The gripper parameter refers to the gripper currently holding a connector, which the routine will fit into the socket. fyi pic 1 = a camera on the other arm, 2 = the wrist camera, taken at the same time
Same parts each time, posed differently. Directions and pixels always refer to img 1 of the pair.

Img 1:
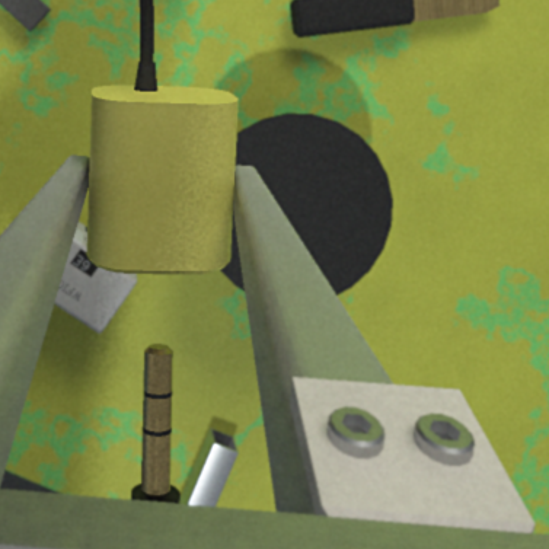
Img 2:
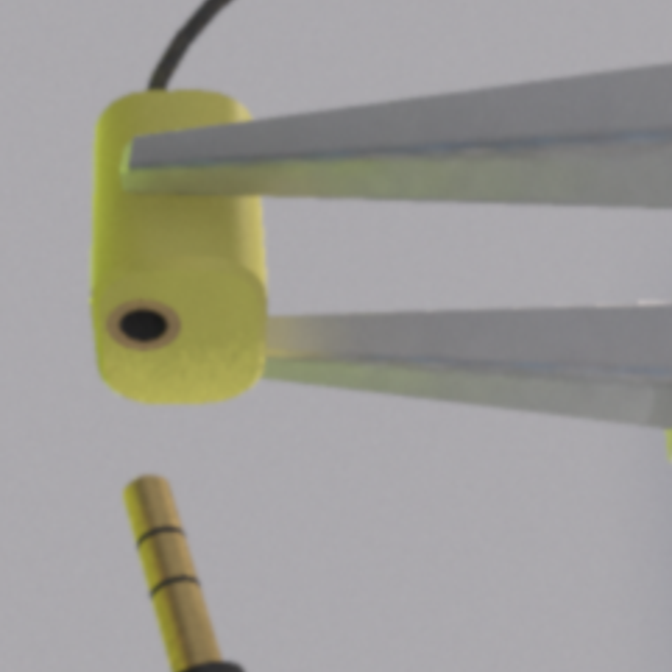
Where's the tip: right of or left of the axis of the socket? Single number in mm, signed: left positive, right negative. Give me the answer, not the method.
-5.0
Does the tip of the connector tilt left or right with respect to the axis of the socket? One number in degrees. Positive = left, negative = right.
+1
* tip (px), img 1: (158, 346)

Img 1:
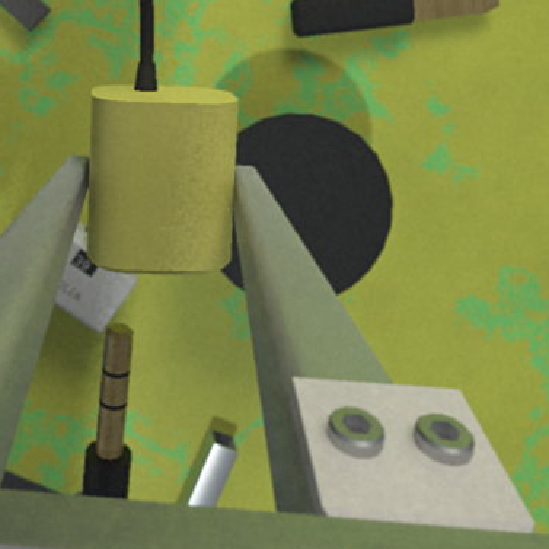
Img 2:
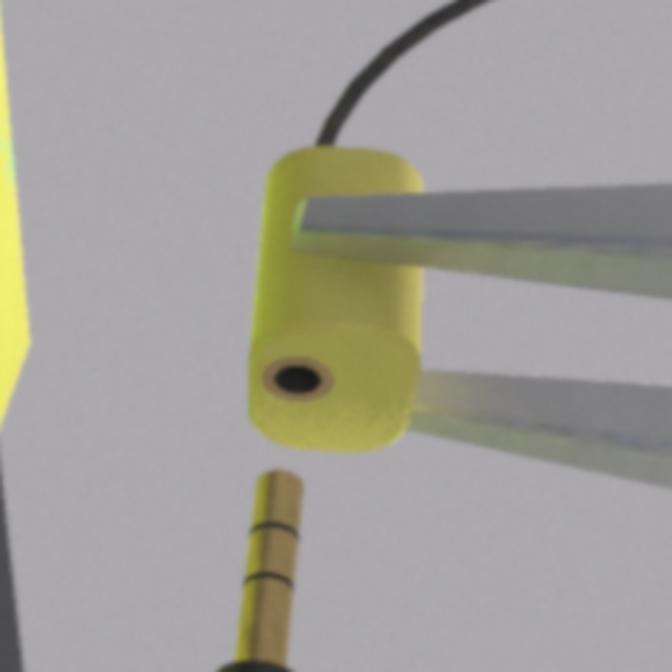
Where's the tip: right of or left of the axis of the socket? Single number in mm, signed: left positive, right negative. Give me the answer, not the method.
+3.7
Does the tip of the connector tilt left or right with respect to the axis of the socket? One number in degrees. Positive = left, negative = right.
-3
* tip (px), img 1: (119, 327)

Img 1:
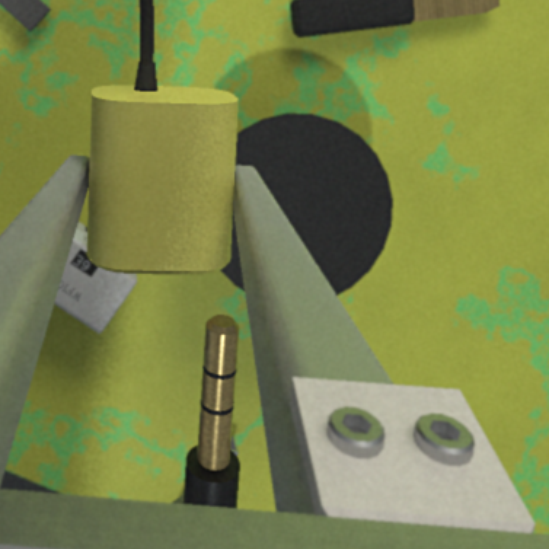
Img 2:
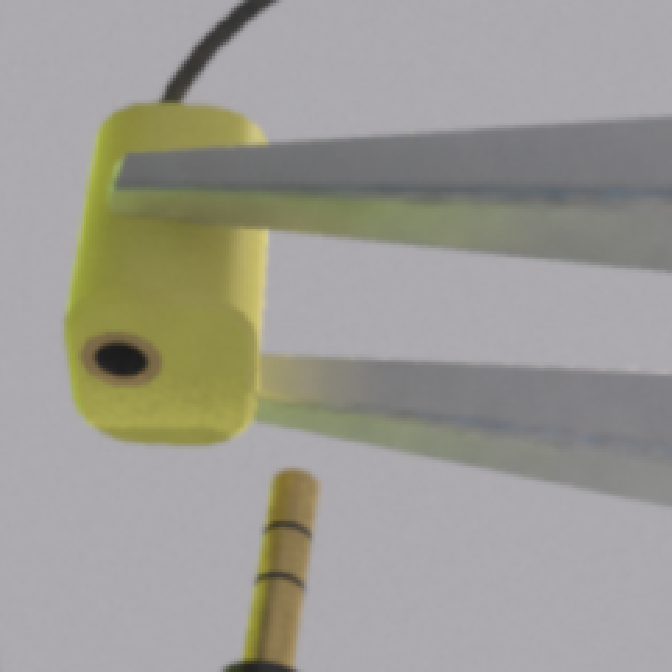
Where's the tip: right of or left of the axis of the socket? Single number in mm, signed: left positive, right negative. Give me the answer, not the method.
-17.3
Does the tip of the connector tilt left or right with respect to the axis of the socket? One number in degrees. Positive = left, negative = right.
-1
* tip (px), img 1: (222, 320)

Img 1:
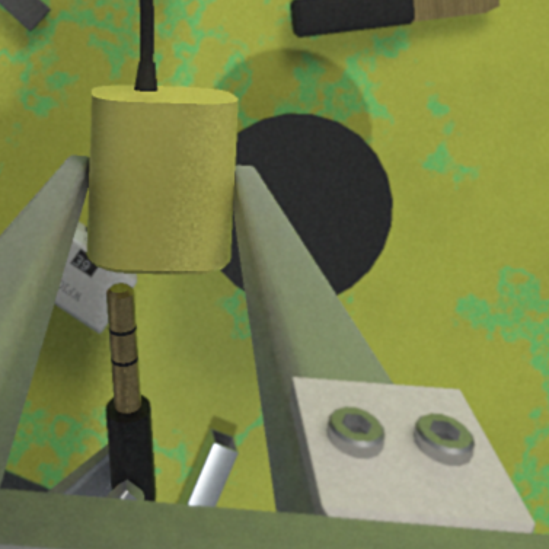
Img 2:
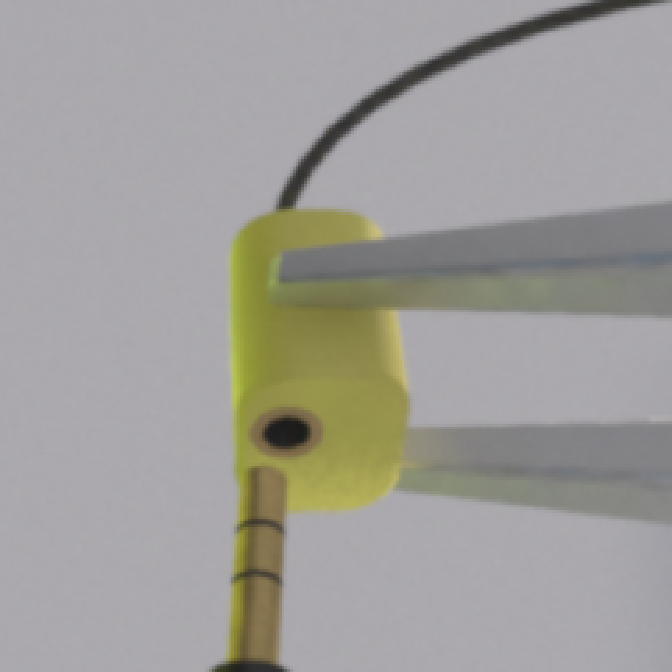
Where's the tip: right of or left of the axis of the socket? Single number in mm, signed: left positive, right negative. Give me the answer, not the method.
+4.1
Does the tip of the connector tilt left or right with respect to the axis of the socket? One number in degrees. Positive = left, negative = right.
+5
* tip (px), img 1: (119, 287)

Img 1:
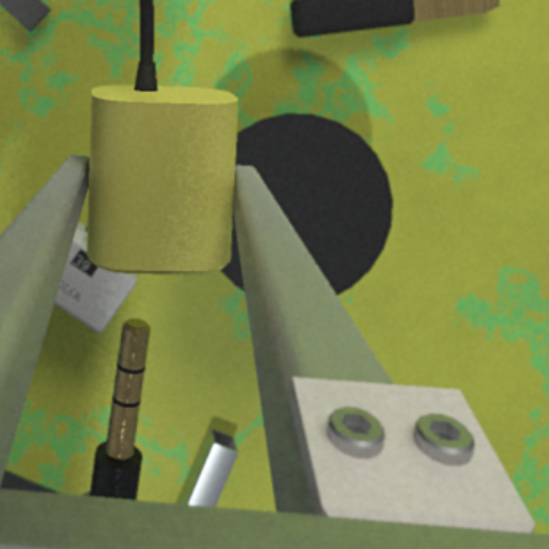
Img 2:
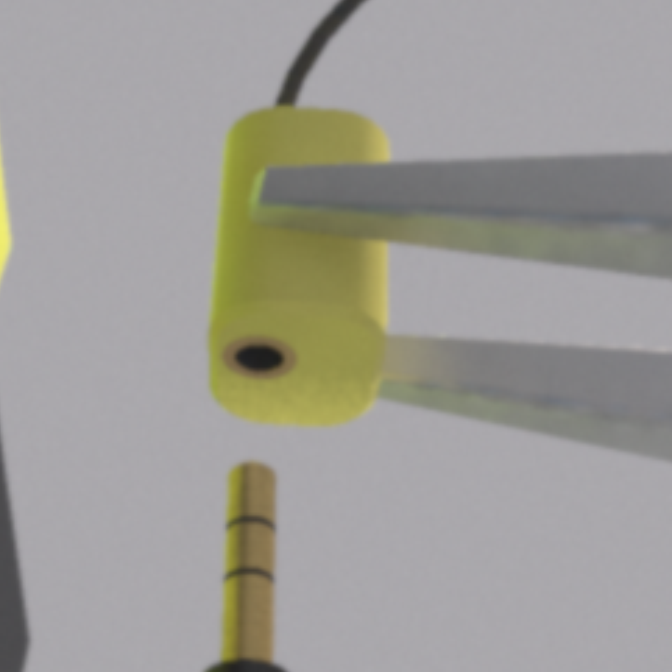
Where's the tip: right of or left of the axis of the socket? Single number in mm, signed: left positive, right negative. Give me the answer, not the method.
0.0
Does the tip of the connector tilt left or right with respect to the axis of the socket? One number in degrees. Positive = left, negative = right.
-6
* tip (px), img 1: (137, 322)

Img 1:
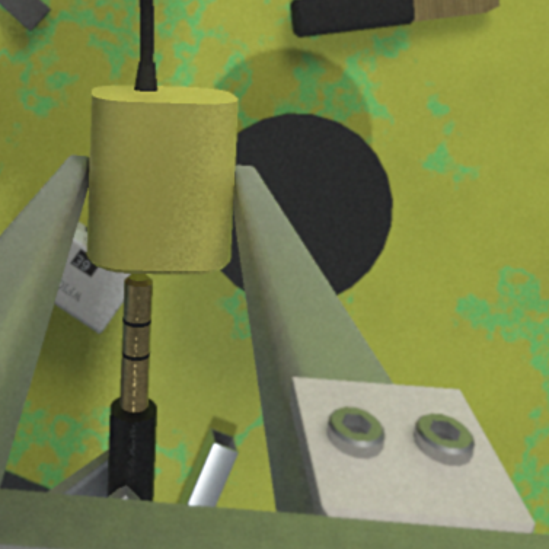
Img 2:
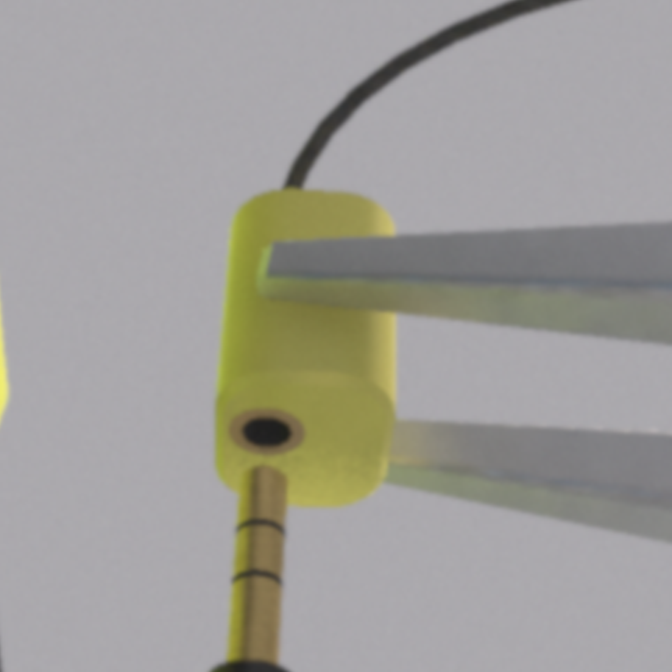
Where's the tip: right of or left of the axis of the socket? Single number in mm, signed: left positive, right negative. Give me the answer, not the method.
0.0
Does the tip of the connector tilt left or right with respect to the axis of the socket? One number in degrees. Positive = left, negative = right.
0
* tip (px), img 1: (138, 276)
